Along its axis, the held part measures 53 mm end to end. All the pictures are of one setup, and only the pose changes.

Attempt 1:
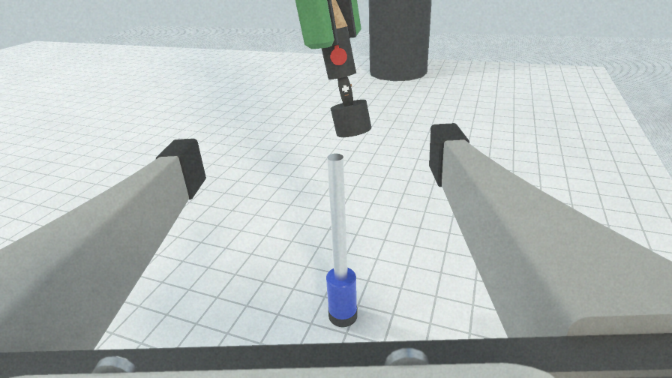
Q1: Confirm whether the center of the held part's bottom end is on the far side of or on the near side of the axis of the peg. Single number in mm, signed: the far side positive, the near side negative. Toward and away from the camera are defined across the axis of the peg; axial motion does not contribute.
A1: 14

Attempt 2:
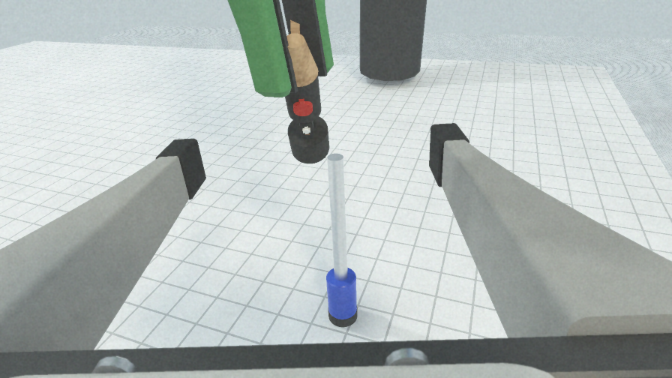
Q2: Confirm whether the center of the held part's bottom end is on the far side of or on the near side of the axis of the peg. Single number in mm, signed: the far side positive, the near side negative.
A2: 2

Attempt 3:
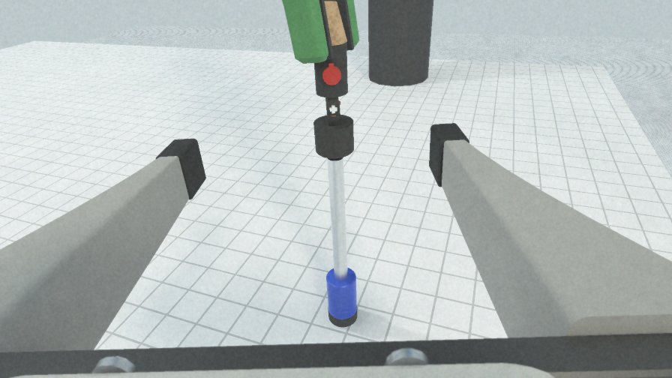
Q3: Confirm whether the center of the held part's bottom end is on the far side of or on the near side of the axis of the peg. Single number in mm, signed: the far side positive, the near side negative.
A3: 0

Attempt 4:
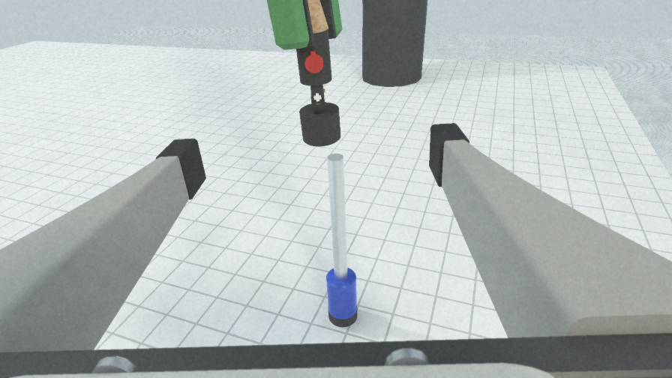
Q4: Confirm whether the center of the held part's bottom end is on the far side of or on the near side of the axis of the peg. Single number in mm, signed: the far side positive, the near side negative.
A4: 3
